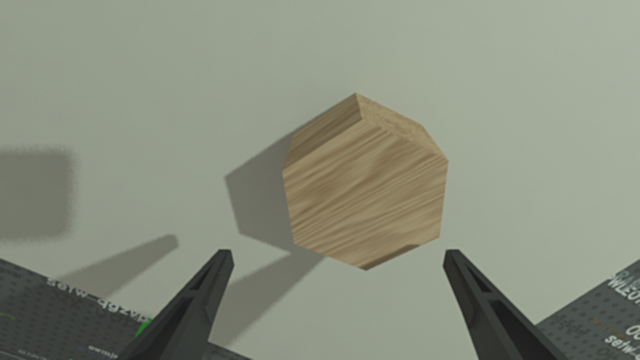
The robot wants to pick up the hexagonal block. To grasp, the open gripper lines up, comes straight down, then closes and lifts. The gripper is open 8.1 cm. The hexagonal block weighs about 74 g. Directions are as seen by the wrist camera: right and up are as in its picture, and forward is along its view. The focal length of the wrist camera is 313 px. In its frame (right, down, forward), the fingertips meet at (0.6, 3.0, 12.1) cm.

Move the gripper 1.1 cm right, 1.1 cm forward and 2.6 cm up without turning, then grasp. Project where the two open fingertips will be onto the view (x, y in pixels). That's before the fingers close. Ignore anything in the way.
(266, 191) and (460, 189)

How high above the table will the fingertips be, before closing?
2.9 cm

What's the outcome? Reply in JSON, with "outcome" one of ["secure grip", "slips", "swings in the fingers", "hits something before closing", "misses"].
{"outcome": "secure grip"}

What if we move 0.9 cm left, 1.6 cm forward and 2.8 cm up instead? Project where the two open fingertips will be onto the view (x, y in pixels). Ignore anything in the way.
(223, 184) and (408, 182)

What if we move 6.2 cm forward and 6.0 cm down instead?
(262, 332) and (401, 334)

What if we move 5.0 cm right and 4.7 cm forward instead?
(348, 235) and (502, 235)

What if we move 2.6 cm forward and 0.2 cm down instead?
(248, 248) and (421, 249)

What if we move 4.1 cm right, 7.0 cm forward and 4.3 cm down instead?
(331, 298) and (465, 299)

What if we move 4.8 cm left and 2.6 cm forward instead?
(146, 244) and (317, 244)
